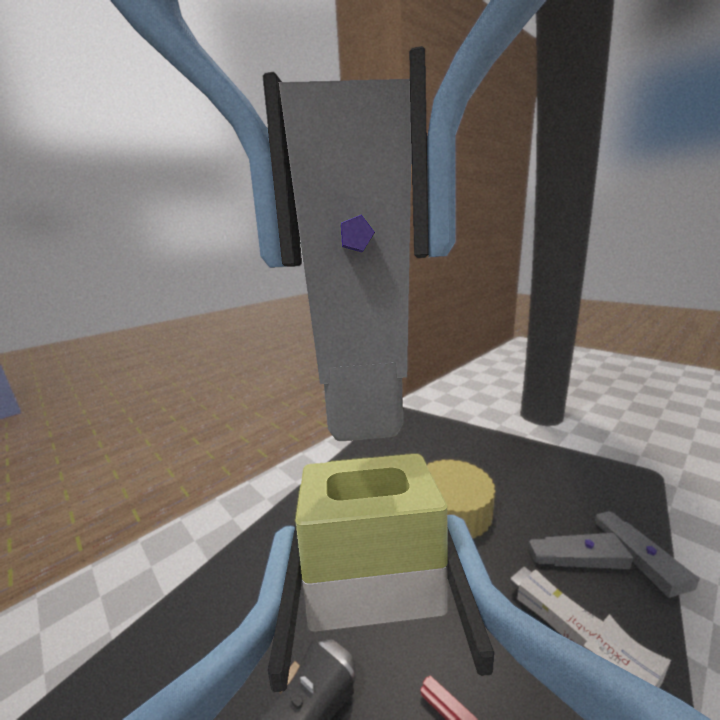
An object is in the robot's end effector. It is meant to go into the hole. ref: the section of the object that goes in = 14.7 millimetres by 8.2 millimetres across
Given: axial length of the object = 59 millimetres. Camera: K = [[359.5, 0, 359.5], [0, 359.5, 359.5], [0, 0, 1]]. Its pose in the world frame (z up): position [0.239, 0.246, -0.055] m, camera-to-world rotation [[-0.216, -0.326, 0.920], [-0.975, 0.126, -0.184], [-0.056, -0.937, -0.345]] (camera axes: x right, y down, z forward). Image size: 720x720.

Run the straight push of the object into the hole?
Yes. It's lined up and straight, so slide it straight in.
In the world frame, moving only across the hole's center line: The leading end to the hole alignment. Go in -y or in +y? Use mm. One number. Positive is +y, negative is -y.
0.3
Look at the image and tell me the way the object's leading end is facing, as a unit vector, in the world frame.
[-0.12, 0.02, -0.99]
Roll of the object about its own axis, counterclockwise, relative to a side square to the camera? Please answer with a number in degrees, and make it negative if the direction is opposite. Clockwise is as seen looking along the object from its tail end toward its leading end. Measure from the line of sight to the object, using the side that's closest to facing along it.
4
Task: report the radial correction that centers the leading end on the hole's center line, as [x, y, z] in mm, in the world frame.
[0.0, 0.3, 0.0]
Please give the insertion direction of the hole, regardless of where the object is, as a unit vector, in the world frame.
[-0.12, 0.02, -0.99]
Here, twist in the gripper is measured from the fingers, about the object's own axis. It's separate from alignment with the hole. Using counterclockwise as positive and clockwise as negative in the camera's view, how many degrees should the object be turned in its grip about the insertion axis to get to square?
-14°
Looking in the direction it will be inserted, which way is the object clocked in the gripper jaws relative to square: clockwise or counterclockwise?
Counterclockwise
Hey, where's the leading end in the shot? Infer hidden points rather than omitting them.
(365, 431)
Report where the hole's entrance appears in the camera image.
(367, 482)
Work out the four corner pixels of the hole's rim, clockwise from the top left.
(326, 473), (402, 466), (412, 493), (326, 502)
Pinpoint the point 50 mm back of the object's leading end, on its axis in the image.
(348, 155)
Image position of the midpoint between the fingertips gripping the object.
(354, 262)
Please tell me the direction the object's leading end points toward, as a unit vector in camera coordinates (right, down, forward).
[0.06, 0.97, 0.23]
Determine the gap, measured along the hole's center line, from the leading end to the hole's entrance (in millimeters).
11.4 mm
